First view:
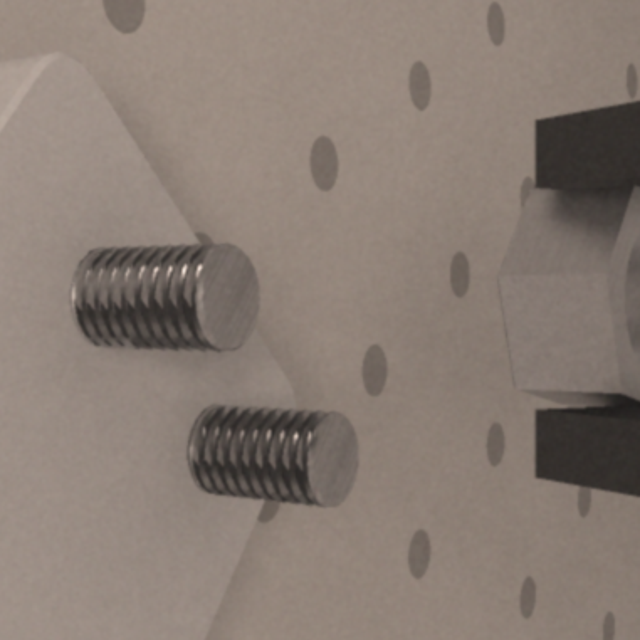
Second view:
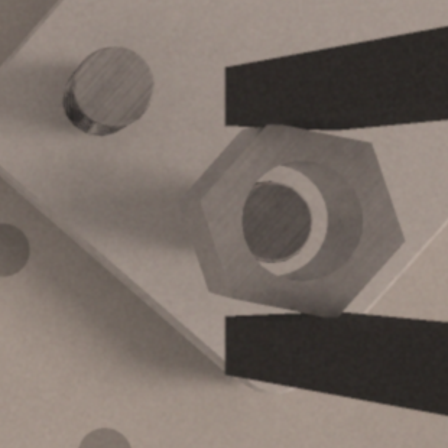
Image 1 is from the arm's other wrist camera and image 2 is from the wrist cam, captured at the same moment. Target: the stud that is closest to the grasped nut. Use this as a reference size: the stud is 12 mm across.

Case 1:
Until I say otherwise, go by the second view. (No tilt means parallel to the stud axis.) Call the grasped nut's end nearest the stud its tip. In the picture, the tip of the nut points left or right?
left
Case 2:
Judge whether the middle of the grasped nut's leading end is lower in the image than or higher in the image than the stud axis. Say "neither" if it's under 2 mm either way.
neither
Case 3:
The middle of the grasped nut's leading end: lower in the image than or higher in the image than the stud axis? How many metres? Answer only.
0.000 m
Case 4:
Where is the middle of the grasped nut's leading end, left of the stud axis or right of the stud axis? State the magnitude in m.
Left, 0.009 m
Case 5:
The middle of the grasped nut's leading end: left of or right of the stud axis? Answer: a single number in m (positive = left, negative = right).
+0.009
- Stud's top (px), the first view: (232, 297)
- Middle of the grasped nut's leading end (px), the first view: (544, 299)
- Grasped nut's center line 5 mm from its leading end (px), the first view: (594, 299)
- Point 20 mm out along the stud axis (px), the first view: (401, 297)
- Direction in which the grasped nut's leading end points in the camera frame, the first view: [-0.76, 0.01, 0.65]
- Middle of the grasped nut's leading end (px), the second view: (271, 220)
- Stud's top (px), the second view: (272, 221)
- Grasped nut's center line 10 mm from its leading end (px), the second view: (301, 220)
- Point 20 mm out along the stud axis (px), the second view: (317, 222)
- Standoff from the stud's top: 0.031 m
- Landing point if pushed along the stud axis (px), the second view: (210, 220)
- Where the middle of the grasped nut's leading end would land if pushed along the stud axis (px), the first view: (275, 299)
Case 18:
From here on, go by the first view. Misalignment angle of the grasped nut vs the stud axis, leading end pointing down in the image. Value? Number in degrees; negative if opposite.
0
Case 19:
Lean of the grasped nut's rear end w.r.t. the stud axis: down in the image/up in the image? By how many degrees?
0°
